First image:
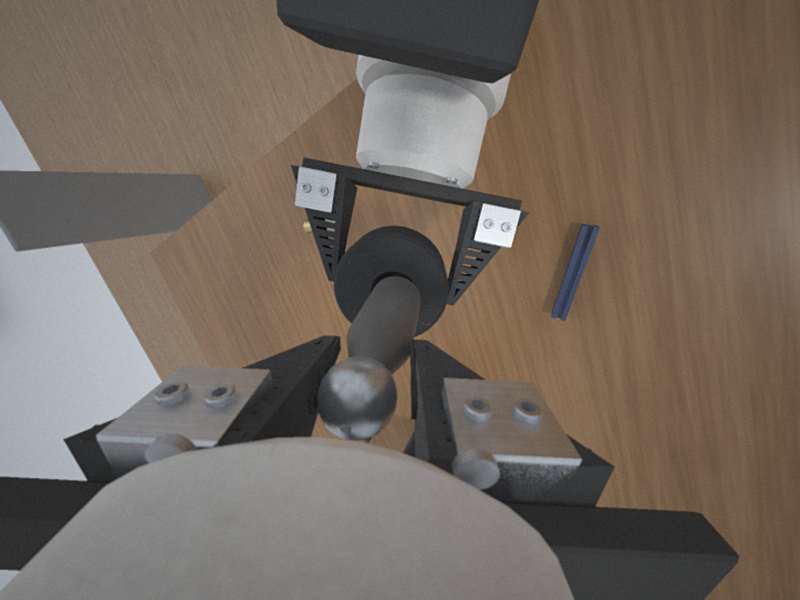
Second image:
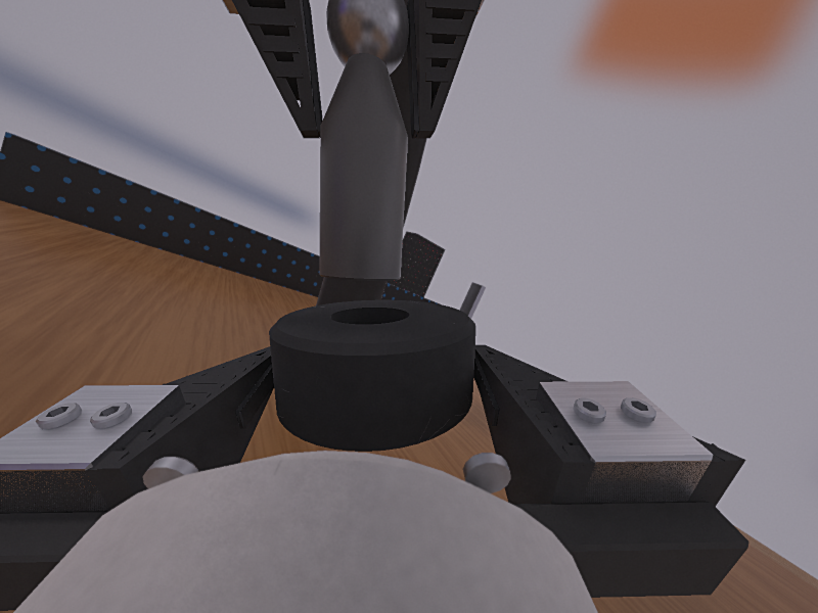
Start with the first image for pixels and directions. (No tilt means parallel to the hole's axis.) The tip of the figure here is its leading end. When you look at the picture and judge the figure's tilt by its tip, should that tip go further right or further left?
The tip should go further left.

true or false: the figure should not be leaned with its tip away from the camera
false

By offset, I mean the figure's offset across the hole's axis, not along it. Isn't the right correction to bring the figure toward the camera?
No

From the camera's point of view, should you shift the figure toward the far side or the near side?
The far side

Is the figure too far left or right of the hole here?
right

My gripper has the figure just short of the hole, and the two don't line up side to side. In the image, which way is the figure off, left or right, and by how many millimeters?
Right, 2 mm
